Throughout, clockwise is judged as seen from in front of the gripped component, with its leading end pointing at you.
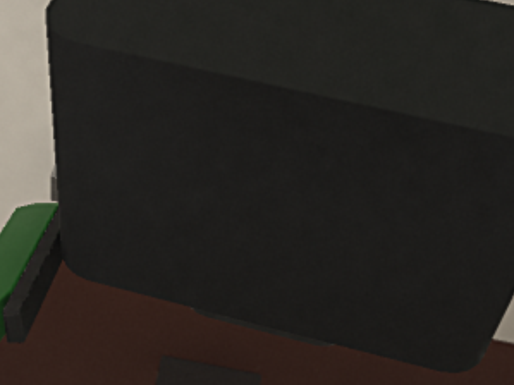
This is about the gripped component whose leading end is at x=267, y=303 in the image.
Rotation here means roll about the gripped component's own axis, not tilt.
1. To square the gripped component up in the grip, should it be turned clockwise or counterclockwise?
clockwise
